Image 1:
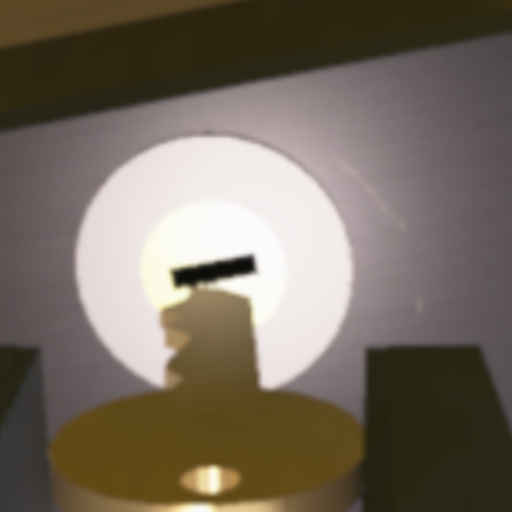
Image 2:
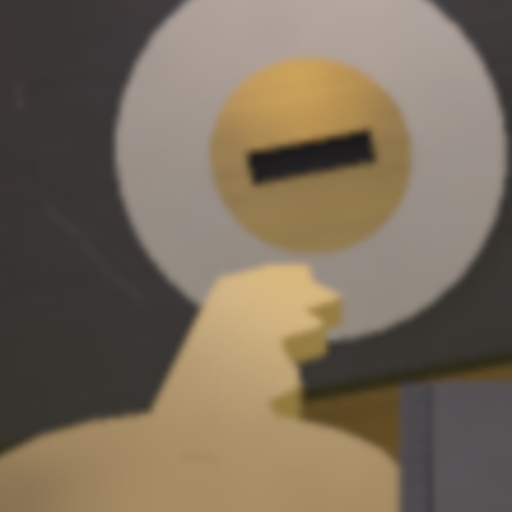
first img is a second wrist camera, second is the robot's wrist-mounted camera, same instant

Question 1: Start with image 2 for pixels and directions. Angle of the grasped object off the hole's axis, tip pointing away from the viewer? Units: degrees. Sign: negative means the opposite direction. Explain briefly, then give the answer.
Tip at [289, 279]
30 mm back along its center line: [213, 460]
If it were straight, that would be at [264, 452]
The difference has a component of 15.5 px away from the viewer
At about 16.95 px/mm, that's 15.5 / 16.95 = 0.9 mm
Its back end leans asin(0.9 / 30) = 2° that way, so its tip points toward the viewer
Answer: -2

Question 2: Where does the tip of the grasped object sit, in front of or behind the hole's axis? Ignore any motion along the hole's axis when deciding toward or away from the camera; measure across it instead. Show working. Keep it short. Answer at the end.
Image 2: tip at [289, 279], hole at [311, 157]
Image 1: tip at [205, 296], hole at [214, 271]
Let g be the gap along the axis, d the offset away from image 2's camera, and s the offset to the right in image 2
s ≈ -0.2 mm
In image 2 it looks 8.0 mm out along the axis: 0.27 g + 0.96 d = 8.0
In image 1 it looks 2.4 mm out along the axis: 0.32 g - 0.94 d + 0.11 s = 2.4
Solving: g = 17.5 mm, d = 3.4 mm
Answer: behind

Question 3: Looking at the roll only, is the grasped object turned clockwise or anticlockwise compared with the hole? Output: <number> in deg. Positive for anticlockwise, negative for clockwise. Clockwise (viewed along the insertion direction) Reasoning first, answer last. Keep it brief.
Across its tip, its midline runs from [270, 279] to [309, 280]
Matched to the hole, that would run from [271, 282] to [308, 276]
So it's rolled about 11° clockwise
Answer: -11
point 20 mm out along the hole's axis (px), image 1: [196, 340]
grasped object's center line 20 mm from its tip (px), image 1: [207, 373]
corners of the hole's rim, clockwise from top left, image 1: [166, 267], [255, 250], [261, 275], [173, 291]
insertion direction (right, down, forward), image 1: [0.00, -0.40, 0.92]
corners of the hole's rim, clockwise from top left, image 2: [244, 151], [370, 127], [377, 162], [252, 186]
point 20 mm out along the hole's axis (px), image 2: [299, 241]
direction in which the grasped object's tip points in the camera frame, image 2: [0.09, -0.41, 0.91]
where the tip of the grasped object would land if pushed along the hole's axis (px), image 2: [301, 202]
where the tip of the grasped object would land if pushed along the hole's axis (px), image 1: [220, 239]

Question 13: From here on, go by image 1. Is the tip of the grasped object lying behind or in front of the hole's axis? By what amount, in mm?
3.4 mm in front
